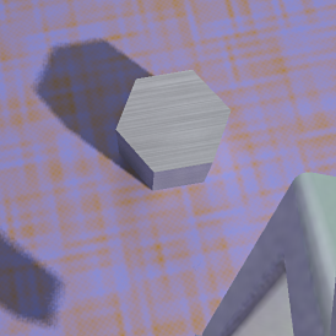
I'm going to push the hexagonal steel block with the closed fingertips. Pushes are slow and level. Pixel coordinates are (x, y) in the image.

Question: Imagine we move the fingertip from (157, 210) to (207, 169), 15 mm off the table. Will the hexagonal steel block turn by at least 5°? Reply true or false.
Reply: true

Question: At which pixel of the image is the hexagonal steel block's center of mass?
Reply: (171, 132)

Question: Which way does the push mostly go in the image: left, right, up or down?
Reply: right
